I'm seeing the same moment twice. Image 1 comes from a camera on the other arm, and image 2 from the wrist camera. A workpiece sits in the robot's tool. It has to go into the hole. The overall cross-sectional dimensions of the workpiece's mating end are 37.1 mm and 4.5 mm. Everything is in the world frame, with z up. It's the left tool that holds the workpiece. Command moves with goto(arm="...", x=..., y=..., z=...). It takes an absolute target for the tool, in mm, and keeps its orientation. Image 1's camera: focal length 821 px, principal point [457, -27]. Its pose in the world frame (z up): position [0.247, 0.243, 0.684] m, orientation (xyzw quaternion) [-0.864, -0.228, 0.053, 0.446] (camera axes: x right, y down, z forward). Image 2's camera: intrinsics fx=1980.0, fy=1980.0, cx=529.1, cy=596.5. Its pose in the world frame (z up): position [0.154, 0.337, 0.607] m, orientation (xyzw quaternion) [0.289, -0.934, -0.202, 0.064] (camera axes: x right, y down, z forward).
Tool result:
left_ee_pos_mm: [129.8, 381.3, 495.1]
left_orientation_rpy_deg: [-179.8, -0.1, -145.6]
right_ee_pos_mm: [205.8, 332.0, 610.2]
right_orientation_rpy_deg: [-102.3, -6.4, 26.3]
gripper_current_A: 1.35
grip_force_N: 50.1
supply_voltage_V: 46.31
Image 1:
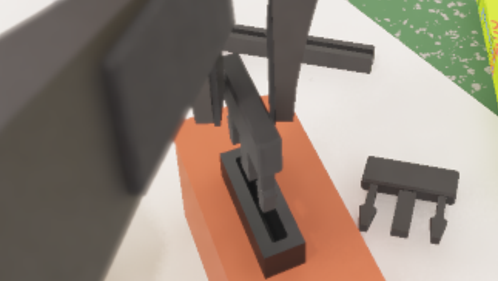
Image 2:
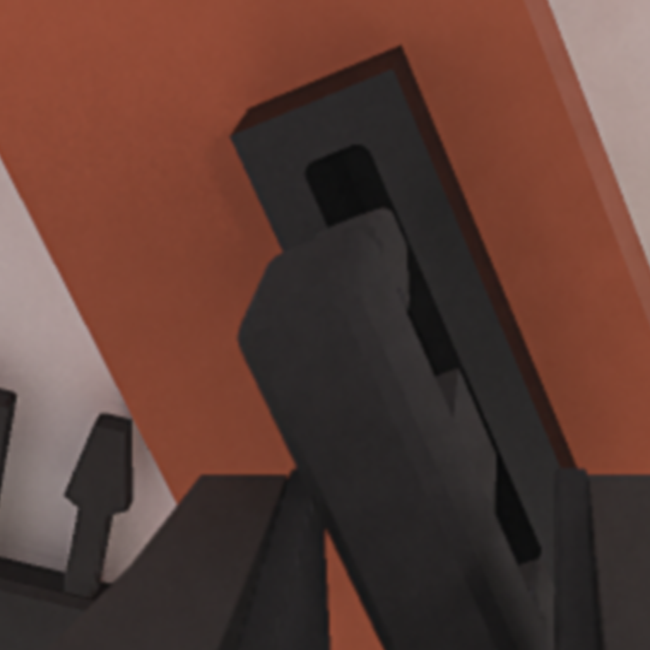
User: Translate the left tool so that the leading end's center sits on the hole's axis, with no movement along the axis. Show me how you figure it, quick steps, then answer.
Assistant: Now at [129.8, 381.3, 495.1]
Move by [1.6, 1.5, 0.0]
x: 129.8 + 1.6 = 131.4
y: 381.3 + 1.5 = 382.8
z: 495.1 + 0.0 = 495.1
Answer: goto(arm="left", x=131.4, y=382.8, z=495.1)
